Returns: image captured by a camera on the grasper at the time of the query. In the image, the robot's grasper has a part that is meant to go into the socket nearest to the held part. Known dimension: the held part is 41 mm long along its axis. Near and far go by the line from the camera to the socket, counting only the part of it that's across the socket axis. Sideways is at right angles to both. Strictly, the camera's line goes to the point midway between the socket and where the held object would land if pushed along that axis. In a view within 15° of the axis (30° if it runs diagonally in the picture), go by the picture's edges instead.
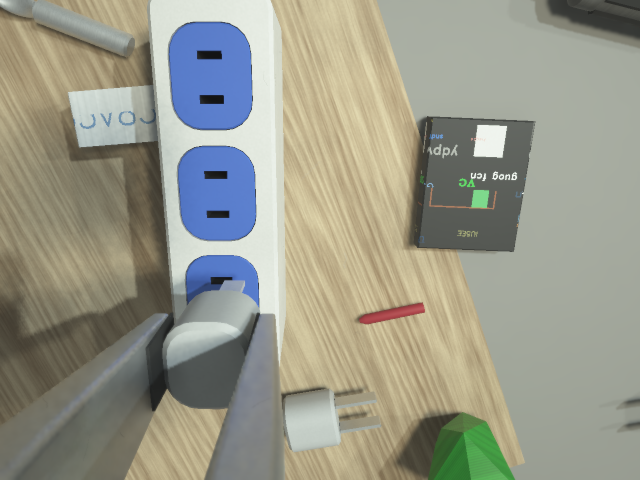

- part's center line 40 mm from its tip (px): (207, 366)
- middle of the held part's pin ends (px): (235, 301)
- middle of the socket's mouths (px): (222, 298)
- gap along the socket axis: 11.8 mm
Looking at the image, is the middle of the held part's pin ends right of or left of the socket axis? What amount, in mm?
right, 4.3 mm
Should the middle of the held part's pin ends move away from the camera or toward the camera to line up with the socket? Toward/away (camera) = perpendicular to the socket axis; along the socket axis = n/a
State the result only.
away
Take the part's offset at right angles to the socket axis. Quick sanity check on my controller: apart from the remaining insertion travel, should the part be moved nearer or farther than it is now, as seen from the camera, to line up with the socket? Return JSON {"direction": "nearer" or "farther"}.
{"direction": "farther"}
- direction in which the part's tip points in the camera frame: [0.00, -0.25, 0.97]
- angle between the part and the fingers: 0.7°
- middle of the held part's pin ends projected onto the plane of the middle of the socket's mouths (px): (241, 287)
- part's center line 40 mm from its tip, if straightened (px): (208, 368)
